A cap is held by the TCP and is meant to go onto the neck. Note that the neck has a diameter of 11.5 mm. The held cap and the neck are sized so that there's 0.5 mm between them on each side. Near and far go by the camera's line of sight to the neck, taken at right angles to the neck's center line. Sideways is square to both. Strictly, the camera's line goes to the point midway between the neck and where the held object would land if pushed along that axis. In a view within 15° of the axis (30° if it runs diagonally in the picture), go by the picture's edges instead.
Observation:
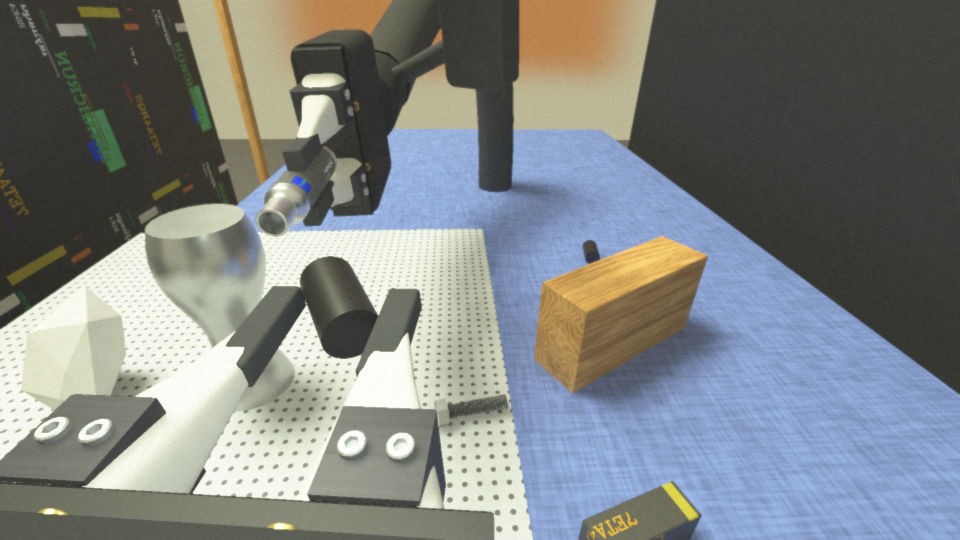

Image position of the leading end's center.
(327, 278)
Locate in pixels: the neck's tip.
(272, 223)
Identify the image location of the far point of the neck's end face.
(266, 234)
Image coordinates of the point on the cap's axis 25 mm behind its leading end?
(349, 327)
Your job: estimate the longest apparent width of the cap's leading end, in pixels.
55 px
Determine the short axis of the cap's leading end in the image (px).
43 px
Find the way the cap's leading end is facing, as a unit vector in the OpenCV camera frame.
[-0.49, -0.51, 0.71]
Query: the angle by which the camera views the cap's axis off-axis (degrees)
35°
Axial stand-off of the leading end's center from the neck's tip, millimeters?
32.3 mm
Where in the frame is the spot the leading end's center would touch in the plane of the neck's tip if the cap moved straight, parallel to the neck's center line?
(349, 228)
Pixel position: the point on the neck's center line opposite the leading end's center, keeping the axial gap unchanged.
(233, 273)
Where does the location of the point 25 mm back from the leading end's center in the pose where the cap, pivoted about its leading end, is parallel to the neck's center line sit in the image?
(303, 333)
